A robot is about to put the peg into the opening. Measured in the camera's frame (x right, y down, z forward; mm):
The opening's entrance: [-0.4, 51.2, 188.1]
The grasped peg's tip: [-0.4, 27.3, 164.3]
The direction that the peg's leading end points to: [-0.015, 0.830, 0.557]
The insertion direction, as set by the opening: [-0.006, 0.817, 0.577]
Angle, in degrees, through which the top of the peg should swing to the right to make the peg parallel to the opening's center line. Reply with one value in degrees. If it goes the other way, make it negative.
-1
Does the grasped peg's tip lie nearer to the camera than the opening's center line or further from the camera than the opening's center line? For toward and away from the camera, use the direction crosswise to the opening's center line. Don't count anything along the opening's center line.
Nearer
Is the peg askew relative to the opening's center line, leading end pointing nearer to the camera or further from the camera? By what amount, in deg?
Nearer, 1°
